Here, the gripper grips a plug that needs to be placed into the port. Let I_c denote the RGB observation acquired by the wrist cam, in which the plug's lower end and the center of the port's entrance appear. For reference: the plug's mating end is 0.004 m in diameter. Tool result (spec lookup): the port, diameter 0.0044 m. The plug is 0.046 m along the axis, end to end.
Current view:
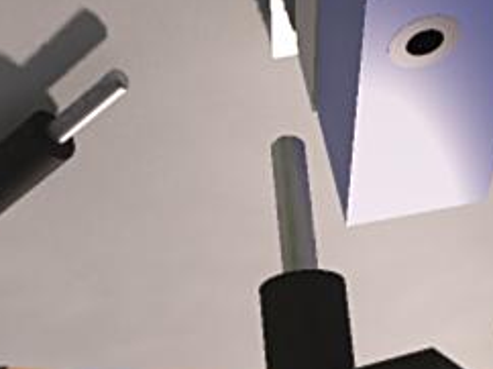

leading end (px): [287, 141]
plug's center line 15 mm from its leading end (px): [299, 260]
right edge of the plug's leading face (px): [299, 138]
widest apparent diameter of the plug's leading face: 24 px
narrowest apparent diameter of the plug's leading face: 12 px
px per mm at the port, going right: 9.1

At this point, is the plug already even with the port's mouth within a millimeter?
no
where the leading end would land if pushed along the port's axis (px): [276, 98]
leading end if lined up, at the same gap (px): [438, 85]

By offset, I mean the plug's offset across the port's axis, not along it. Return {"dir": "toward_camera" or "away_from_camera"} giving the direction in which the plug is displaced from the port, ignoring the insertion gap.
{"dir": "away_from_camera"}

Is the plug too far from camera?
Yes

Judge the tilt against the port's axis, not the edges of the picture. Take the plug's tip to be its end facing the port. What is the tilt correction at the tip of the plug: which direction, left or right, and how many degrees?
Left, 7°

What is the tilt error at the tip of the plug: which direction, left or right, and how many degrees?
Right, 7°

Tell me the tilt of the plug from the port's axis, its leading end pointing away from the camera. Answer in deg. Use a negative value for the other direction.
-5

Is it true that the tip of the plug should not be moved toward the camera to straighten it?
Yes
